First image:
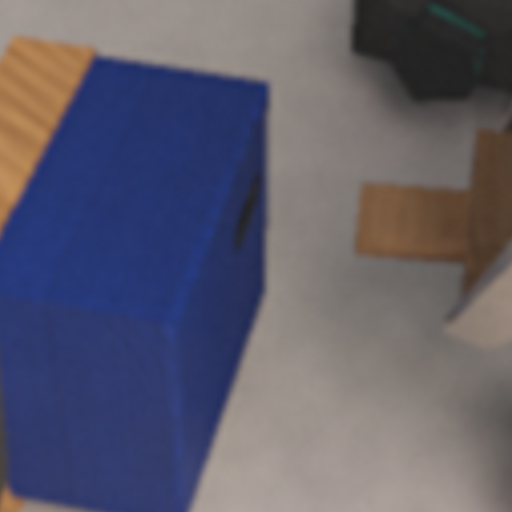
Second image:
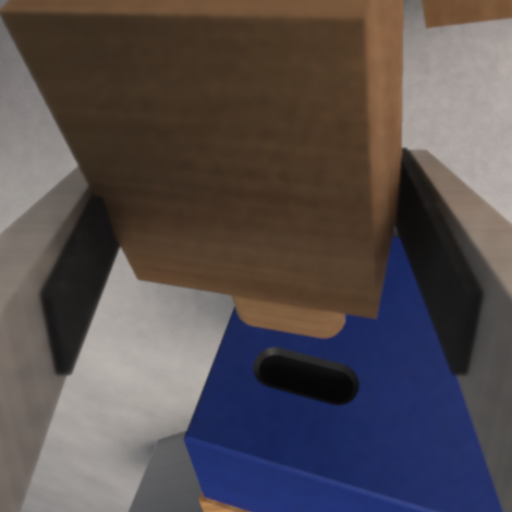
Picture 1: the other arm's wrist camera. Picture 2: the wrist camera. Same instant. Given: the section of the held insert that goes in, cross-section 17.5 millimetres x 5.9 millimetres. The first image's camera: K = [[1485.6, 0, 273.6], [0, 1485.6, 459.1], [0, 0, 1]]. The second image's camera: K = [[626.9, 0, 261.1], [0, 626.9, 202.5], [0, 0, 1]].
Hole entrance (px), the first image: (247, 211)
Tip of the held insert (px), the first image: (357, 218)
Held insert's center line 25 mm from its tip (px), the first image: (492, 228)
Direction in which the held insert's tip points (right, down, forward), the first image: [-0.99, -0.09, 0.07]
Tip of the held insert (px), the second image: (290, 316)
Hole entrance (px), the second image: (305, 375)
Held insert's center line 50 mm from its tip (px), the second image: (230, 51)
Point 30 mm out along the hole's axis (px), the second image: (308, 284)
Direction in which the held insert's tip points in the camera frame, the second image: [0.15, 0.66, 0.73]
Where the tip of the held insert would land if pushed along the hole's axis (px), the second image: (290, 374)
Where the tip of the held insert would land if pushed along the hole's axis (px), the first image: (251, 200)
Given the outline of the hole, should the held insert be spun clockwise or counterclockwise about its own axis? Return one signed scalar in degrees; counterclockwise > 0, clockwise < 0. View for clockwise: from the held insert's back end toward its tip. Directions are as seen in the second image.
-1
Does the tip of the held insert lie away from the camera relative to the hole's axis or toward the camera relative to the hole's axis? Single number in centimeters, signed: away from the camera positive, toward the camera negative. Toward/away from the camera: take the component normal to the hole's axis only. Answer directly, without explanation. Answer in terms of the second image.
0.02
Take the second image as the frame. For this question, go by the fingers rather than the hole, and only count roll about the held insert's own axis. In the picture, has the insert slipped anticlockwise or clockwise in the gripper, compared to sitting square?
clockwise
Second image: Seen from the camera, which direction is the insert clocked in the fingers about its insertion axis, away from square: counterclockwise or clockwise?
clockwise
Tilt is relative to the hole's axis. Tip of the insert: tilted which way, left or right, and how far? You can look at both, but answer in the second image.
7° to the right
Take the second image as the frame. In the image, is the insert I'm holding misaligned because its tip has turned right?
Yes
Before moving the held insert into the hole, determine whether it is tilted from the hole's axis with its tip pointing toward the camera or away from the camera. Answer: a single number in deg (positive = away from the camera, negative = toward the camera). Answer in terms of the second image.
-1
